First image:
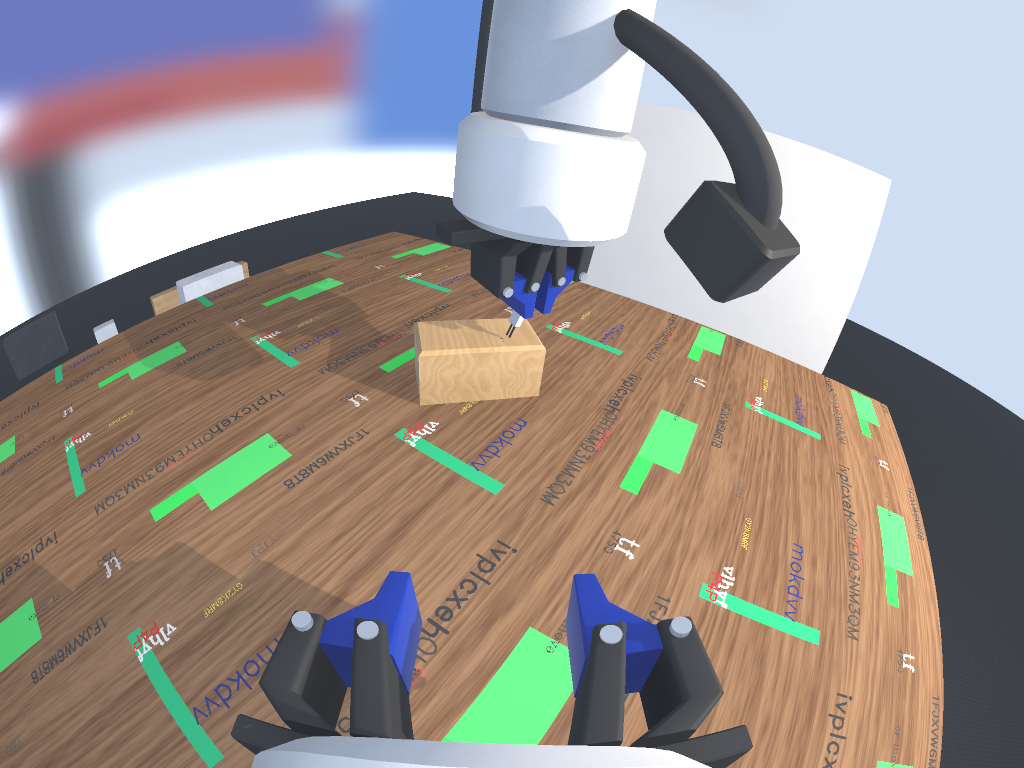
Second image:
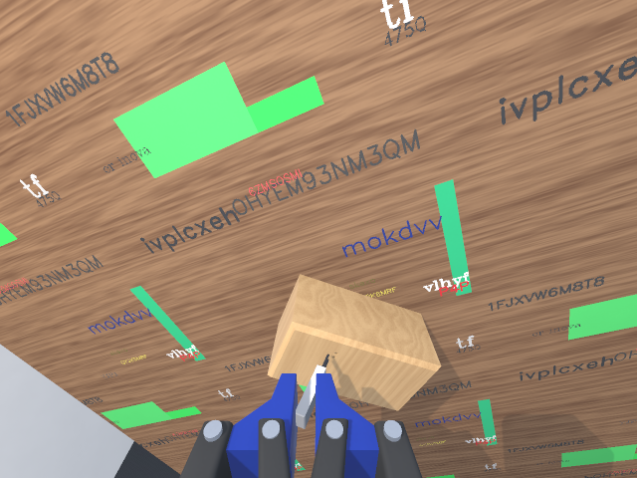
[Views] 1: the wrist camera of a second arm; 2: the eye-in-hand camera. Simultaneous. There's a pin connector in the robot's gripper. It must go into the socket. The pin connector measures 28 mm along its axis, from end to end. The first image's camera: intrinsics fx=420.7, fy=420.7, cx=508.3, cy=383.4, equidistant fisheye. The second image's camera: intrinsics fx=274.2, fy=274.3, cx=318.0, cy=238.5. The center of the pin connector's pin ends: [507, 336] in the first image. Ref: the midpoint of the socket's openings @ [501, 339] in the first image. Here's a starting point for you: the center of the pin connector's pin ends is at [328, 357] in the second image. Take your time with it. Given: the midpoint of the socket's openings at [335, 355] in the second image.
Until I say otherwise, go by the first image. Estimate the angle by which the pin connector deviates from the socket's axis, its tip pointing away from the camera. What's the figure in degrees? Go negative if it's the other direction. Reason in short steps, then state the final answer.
Tip at [507, 336]
10 mm back along its center line: [515, 320]
If it were straight, that would be at [509, 319]
The difference has a component of 0.8 px further from the camera
At about 0.83 px/mm, that's 0.8 / 0.83 = 1.0 mm
Its tail end leans asin(1.0 / 10) = 6° that way, so its tip points nearer to the camera
Final answer: -6
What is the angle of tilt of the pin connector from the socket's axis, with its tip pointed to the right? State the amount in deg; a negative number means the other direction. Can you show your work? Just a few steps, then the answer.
Tip at [507, 336]
10 mm back along its center line: [515, 320]
If it were straight, that would be at [509, 319]
The difference has a component of 6.3 px to the right
At about 1.93 px/mm, that's 6.3 / 1.93 = 3.3 mm
Its tail end leans asin(3.3 / 10) = 19° that way, so its tip points to the left
Final answer: -19
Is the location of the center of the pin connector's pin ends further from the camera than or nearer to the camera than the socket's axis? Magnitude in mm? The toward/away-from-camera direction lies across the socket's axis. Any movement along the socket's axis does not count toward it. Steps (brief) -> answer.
The first image: tip at [507, 336], socket at [501, 339]
The second image: tip at [328, 357], socket at [335, 355]
Let g be the gap along the axis, d the offset away from the first image's camera, and s the offset to the right in the first image
s ≈ 3.0 mm
In the first image it looks 2.0 mm out along the axis: 0.88 g + 0.48 d = 2.0
In the second image it looks -2.8 mm across the axis (right is positive): -0.64 d - 0.77 s = -2.8
Solving: g = 1.9 mm, d = 0.8 mm
Final answer: 0.8 mm further
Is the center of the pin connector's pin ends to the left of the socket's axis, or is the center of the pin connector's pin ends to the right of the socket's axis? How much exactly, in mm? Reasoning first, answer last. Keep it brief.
Tip at [507, 336], socket at [501, 339]
Gap along the axis ≈ 1.8 mm
Pushed straight in, it lands at [507, 339]
Its miss has a component of 5.6 px to the right
Scale that way ≈ 1.88 px/mm
Offset = 5.6 / 1.88 = 3.0 mm
Final answer: 3.0 mm right
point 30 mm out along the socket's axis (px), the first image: [507, 286]
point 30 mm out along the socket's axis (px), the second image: [336, 437]
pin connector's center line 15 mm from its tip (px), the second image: [314, 387]
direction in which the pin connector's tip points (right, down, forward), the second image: [0.36, -0.35, 0.86]
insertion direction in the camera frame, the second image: [0.04, -0.49, 0.87]
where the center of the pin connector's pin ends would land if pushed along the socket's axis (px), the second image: [328, 353]
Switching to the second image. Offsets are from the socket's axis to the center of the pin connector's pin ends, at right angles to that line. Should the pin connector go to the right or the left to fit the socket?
It should go to the right.
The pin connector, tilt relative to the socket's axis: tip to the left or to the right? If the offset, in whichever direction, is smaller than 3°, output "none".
right
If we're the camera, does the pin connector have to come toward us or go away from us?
away from us
